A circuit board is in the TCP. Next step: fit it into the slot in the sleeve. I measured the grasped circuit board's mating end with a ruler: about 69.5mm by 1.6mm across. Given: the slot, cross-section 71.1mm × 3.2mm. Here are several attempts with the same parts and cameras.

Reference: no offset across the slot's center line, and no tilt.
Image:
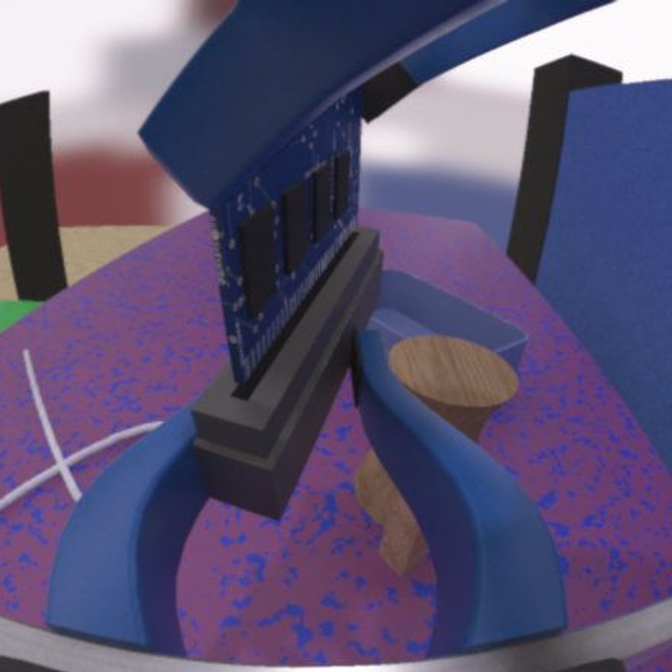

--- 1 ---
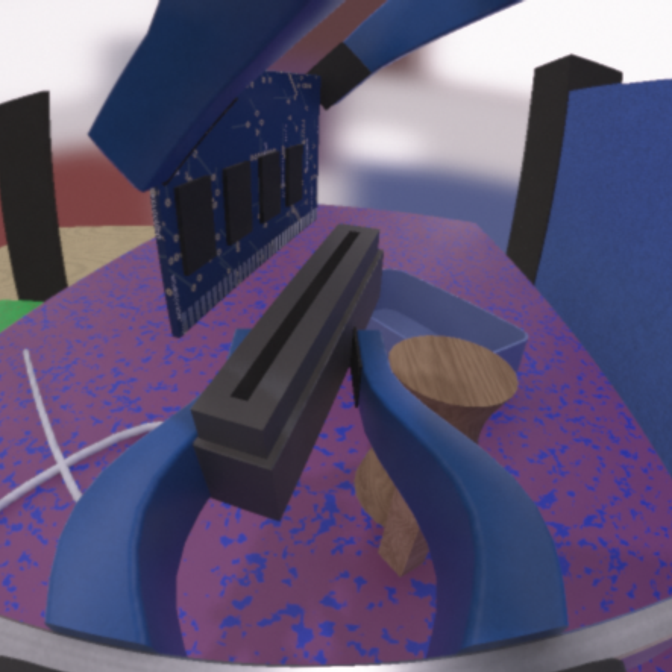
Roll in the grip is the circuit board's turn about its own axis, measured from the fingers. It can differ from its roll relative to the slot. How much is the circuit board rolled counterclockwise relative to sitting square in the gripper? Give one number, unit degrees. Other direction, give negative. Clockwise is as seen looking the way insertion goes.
0
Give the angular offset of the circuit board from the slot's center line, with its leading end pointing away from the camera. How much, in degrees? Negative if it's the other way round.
-3
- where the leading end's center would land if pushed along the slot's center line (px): (265, 274)
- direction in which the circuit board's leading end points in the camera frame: [-0.03, 0.80, 0.60]
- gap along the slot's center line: 3.6 mm

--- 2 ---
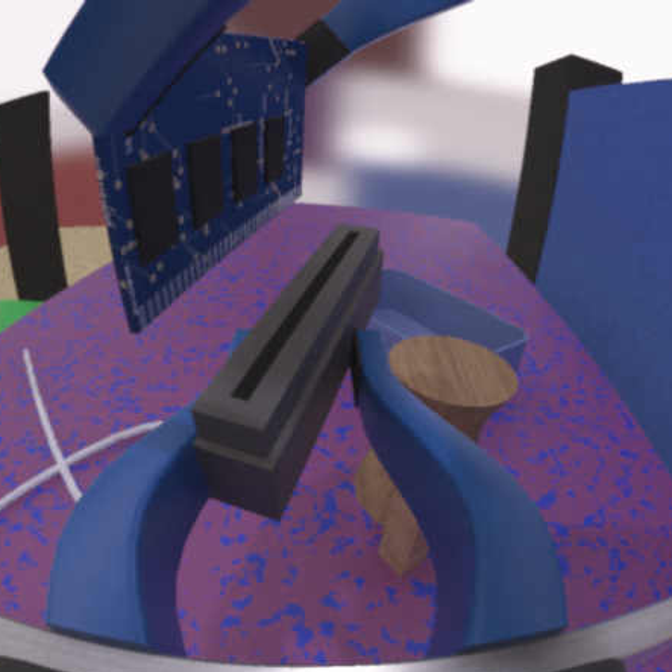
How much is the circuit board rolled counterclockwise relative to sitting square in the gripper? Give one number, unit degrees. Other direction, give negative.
-5
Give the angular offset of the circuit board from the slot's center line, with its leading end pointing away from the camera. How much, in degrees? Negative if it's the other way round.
0
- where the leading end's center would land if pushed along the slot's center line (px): (243, 287)
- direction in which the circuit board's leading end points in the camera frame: [-0.05, 0.76, 0.65]
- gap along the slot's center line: 10.9 mm

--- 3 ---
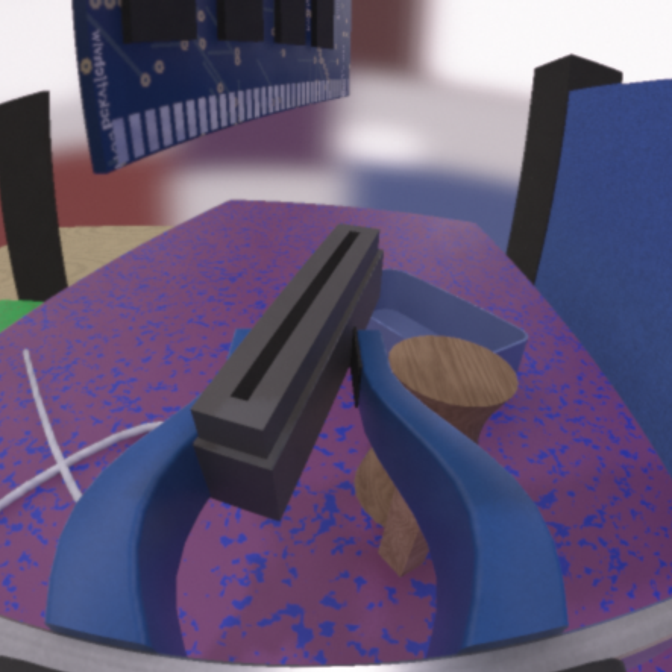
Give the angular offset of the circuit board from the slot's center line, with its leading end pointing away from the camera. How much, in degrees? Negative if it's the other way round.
0
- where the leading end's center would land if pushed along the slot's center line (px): (288, 336)
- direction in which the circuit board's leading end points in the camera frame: [-0.01, 0.76, 0.65]
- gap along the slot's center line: 39.8 mm

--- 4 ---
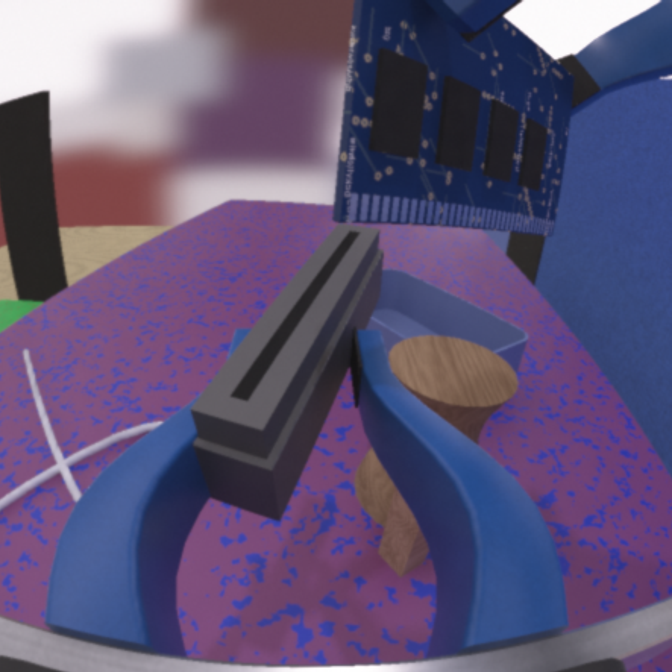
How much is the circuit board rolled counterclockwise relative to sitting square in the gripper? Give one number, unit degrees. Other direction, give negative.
-11
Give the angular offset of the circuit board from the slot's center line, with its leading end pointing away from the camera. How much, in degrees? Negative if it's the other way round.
-15
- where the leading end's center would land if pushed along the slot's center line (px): (462, 312)
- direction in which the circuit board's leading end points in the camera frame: [-0.09, 0.90, 0.44]
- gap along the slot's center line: 18.9 mm

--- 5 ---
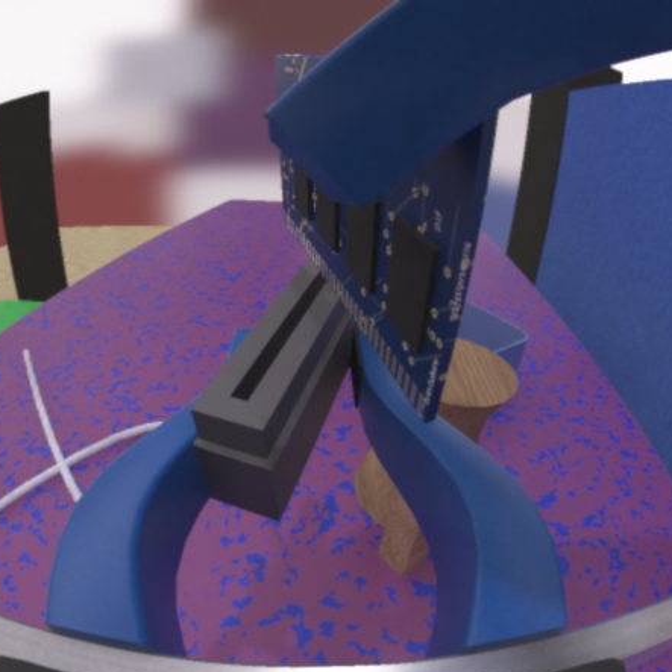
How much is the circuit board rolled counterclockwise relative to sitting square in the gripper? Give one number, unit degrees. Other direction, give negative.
24
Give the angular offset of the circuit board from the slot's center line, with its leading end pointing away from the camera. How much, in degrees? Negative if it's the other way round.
3
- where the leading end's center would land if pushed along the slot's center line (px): (336, 314)
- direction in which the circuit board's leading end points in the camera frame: [0.01, 0.73, 0.68]
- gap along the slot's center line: 5.5 mm

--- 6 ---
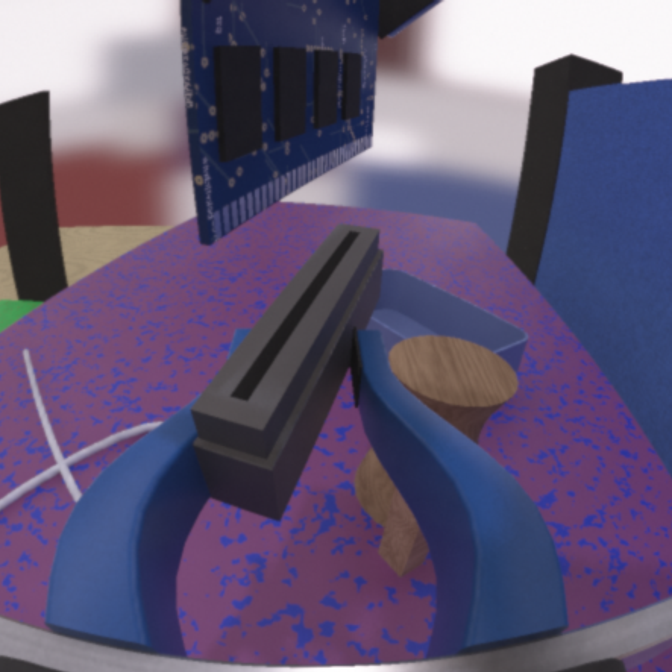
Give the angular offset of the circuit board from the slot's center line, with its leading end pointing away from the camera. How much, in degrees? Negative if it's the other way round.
0
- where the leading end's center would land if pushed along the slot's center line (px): (315, 289)
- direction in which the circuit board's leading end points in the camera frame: [-0.02, 0.76, 0.65]
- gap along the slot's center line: 25.1 mm
